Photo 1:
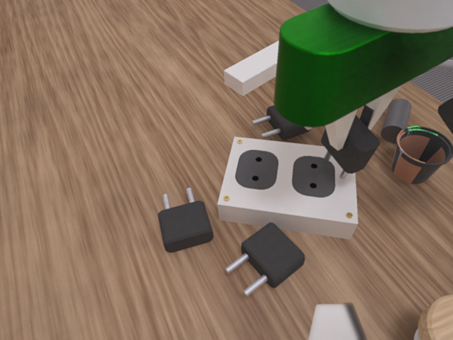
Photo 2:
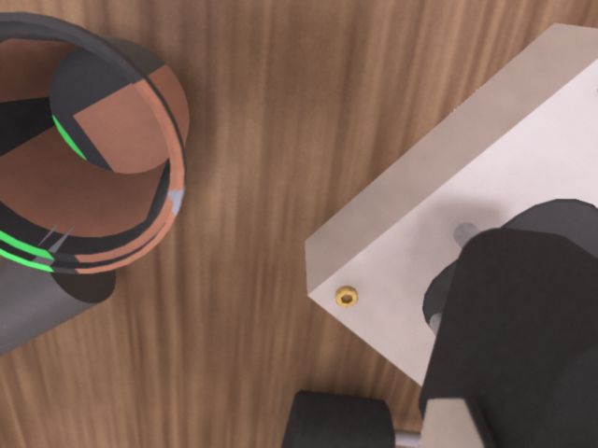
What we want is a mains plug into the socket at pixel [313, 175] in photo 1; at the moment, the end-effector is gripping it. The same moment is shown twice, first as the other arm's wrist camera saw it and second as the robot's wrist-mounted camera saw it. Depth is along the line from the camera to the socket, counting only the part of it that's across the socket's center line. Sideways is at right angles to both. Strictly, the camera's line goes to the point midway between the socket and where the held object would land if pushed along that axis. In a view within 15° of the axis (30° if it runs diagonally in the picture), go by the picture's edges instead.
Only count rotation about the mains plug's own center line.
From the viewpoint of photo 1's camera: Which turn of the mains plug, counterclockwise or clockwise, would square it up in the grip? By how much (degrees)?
7° counterclockwise

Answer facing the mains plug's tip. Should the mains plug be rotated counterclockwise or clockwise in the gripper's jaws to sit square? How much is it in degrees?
7° clockwise

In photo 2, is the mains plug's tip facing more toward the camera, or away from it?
away
